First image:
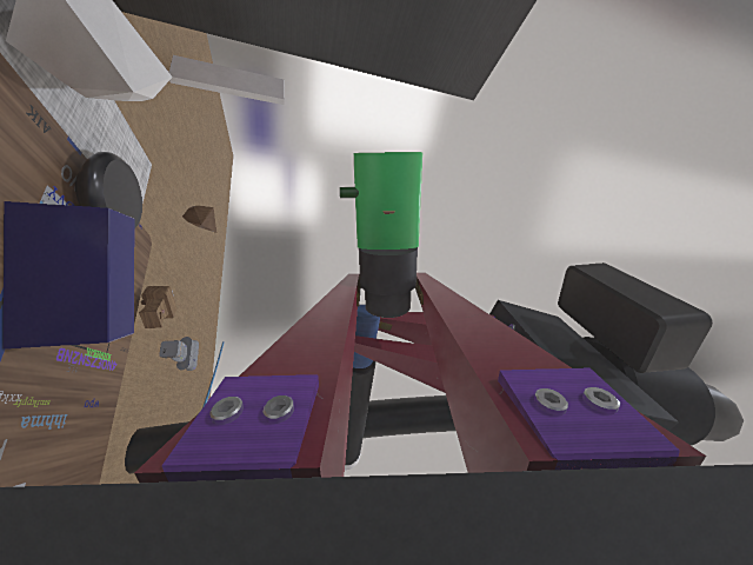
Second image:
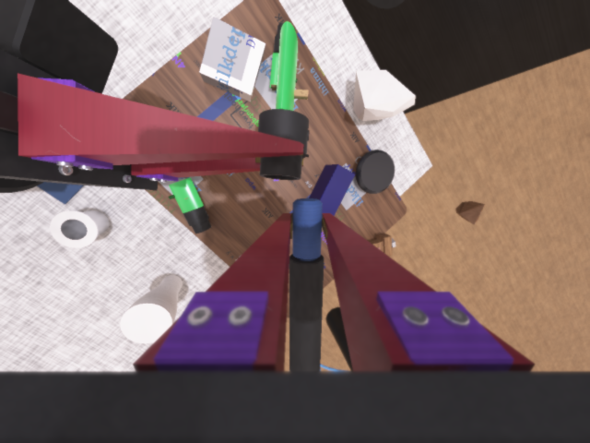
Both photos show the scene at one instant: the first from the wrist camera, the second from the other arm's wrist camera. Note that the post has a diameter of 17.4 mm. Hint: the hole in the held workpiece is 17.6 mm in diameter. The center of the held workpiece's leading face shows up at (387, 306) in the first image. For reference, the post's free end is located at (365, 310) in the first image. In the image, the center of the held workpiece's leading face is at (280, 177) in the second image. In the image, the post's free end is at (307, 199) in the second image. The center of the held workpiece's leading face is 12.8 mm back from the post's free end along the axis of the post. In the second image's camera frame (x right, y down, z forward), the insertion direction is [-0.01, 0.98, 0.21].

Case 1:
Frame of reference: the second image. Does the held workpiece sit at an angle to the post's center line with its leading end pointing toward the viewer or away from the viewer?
toward
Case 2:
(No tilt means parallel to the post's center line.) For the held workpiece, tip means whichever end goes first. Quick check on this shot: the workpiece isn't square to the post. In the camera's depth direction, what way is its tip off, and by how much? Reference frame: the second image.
Toward the camera, 8°
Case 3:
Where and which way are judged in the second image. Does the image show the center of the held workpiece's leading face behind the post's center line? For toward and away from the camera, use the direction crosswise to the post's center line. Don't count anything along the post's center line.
no
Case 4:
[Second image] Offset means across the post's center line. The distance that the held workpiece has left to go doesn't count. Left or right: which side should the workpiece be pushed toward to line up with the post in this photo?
right
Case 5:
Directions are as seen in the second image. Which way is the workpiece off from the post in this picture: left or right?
left
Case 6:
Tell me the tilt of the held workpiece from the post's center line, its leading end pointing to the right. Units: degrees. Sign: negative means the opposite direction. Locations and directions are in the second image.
-4
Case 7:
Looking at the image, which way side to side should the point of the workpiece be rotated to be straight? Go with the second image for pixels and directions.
Right
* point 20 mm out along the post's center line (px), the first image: (369, 277)
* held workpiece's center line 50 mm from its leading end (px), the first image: (388, 198)
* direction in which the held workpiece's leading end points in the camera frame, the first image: [0.01, 0.93, 0.37]
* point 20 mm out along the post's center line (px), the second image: (308, 164)
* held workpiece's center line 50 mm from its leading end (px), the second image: (286, 78)
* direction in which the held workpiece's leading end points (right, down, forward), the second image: [-0.07, 1.00, 0.06]
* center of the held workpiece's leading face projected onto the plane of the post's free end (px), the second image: (280, 201)
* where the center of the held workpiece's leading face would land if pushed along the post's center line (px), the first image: (384, 328)
